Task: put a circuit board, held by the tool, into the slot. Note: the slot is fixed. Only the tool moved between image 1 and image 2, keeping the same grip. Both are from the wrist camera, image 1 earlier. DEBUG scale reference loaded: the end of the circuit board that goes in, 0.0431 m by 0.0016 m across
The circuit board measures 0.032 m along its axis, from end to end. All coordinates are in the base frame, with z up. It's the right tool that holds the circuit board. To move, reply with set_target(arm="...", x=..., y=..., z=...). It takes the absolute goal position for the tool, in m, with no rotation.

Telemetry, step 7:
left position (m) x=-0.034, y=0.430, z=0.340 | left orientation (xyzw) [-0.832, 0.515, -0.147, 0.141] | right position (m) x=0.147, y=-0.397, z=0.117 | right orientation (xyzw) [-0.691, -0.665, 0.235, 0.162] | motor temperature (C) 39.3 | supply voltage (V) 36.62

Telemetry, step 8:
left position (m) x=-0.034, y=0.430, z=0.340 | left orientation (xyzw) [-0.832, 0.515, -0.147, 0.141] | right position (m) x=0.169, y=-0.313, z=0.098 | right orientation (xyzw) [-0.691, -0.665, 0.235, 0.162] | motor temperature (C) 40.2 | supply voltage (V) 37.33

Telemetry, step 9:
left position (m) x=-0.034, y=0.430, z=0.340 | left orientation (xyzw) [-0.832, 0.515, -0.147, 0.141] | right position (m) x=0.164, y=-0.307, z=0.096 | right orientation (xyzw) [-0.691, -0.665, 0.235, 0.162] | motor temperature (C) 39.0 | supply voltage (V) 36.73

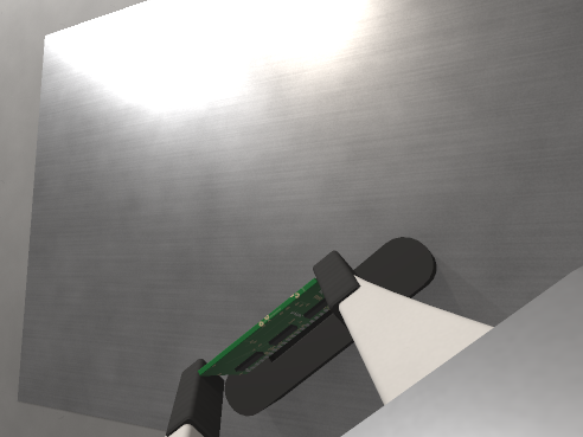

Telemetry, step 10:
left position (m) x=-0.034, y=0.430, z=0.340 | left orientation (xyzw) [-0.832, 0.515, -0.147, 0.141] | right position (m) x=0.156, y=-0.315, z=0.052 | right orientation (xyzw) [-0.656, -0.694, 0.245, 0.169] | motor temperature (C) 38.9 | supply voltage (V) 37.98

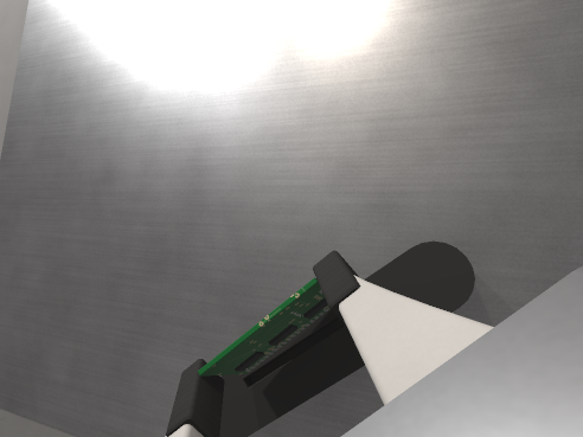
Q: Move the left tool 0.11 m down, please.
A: set_target(arm="left", x=-0.034, y=0.430, z=0.230)
